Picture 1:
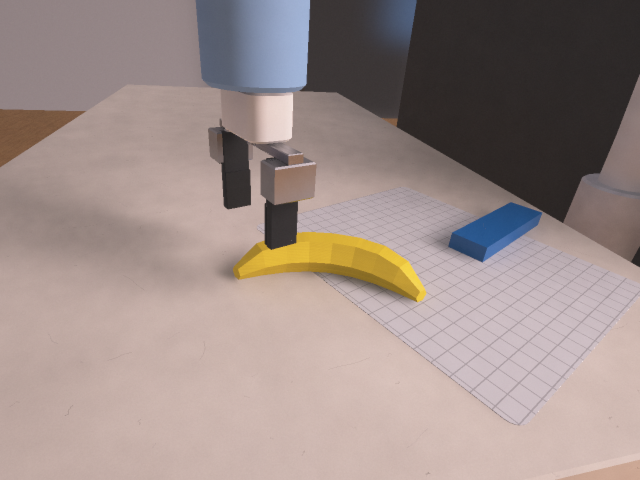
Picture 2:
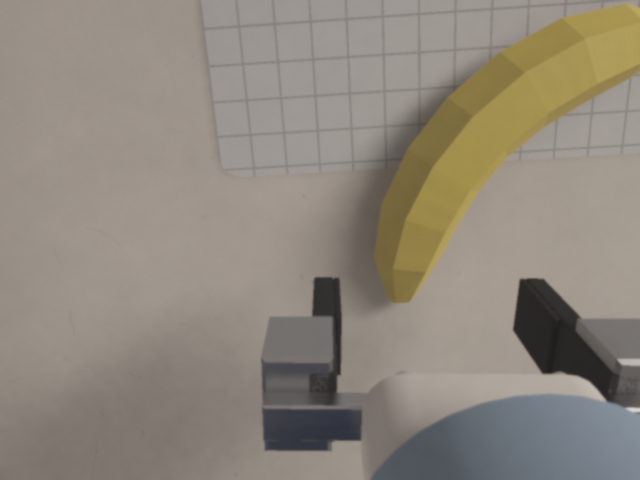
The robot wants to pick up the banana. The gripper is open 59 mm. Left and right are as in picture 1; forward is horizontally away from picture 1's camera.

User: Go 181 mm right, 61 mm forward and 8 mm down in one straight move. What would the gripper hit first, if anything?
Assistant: Nothing
